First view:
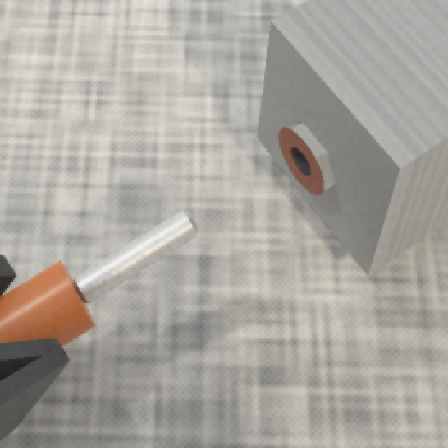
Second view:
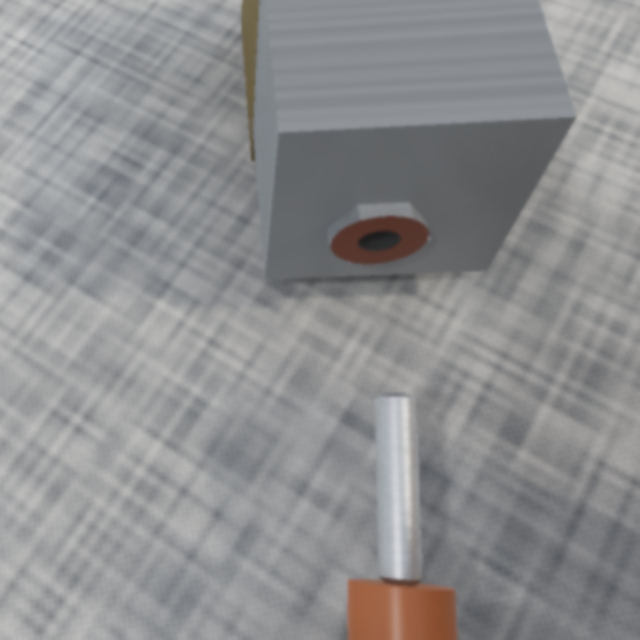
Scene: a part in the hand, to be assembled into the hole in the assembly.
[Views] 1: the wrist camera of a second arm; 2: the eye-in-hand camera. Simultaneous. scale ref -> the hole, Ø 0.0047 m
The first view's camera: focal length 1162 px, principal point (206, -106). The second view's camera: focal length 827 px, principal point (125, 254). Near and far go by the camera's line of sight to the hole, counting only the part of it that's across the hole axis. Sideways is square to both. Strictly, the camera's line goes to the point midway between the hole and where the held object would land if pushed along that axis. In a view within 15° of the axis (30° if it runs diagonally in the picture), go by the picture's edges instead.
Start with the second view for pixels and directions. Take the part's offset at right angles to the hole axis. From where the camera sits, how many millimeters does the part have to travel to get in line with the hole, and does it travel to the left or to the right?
1 mm, to the right
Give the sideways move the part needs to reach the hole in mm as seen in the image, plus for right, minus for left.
+1 mm
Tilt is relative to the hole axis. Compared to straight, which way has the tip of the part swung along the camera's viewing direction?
Toward the camera
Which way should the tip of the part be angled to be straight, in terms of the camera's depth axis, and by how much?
Away from the camera, 11°
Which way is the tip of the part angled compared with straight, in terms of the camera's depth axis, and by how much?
Toward the camera, 11°
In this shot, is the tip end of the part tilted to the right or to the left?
It's tilted to the right.
